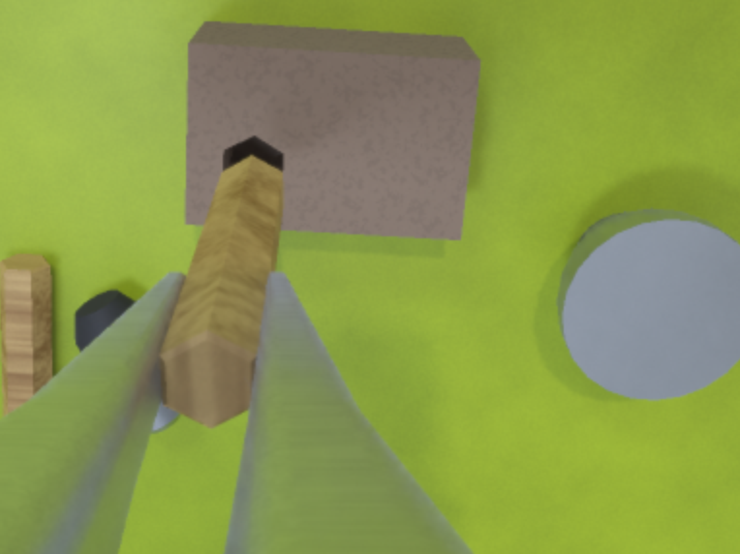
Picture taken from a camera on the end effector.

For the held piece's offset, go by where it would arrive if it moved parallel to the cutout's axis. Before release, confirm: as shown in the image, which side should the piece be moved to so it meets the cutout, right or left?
Left
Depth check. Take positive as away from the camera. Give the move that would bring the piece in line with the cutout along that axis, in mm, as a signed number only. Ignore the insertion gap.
+7.0
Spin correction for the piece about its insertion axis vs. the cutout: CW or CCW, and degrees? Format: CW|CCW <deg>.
CW 4
